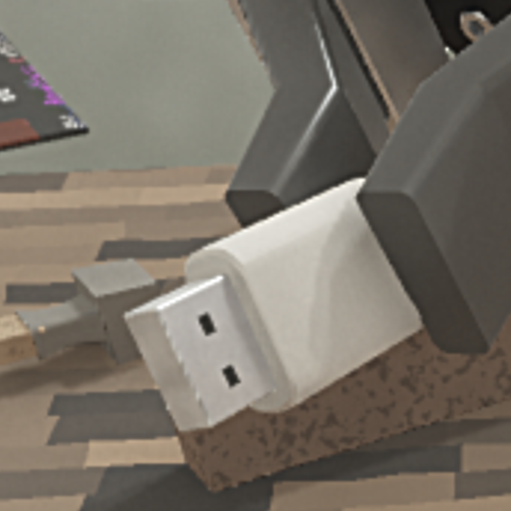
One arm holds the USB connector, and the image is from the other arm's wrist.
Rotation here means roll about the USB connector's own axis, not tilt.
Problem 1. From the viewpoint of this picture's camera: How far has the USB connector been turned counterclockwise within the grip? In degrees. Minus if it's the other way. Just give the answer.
11
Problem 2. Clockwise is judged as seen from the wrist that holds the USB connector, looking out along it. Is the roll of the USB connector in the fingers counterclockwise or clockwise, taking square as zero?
clockwise
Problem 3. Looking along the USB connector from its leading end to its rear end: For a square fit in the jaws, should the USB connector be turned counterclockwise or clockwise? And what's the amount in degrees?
clockwise, 11°
